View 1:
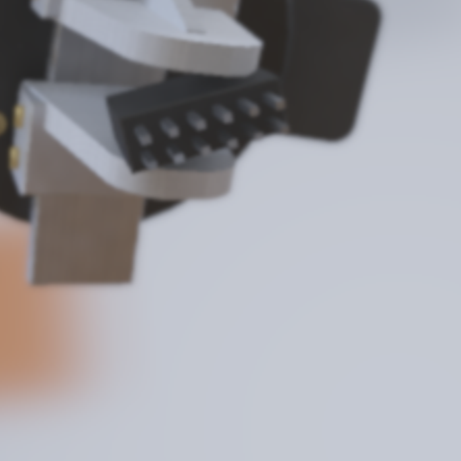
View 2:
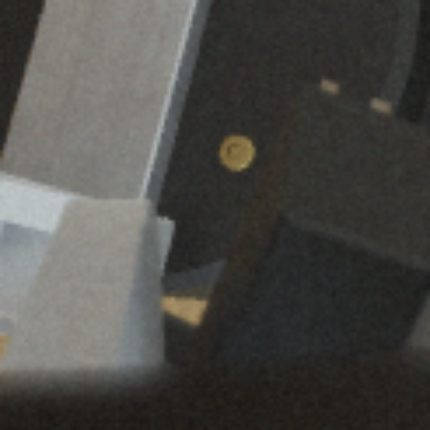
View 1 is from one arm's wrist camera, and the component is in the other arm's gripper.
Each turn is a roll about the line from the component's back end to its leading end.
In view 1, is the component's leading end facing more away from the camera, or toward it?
toward
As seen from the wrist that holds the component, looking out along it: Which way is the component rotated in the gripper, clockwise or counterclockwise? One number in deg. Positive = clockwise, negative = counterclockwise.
21
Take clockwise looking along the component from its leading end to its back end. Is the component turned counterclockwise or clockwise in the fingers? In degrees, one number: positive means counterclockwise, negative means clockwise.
21
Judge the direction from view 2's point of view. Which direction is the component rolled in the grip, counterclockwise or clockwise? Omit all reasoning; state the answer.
clockwise
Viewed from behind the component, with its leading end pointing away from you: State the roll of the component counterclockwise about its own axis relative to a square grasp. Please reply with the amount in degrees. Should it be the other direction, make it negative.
-21
